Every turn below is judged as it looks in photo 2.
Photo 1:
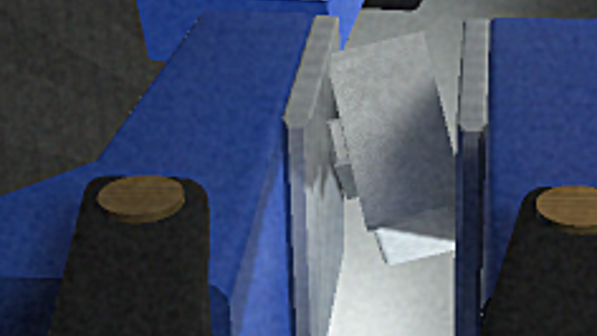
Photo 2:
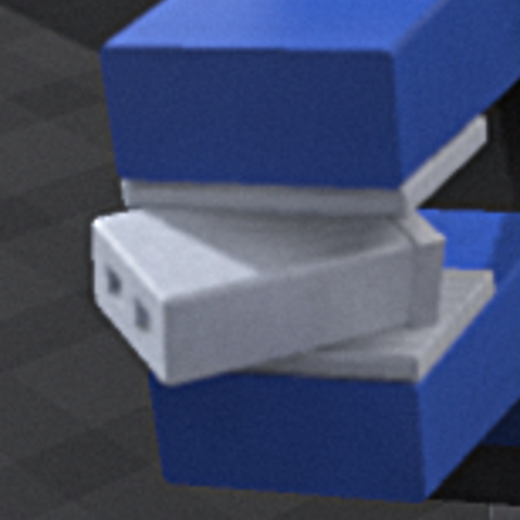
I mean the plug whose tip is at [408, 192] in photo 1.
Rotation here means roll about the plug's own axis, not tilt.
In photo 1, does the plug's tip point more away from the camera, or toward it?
Away
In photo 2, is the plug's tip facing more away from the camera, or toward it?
Toward
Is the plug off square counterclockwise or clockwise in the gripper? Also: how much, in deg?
Clockwise, 15.5°
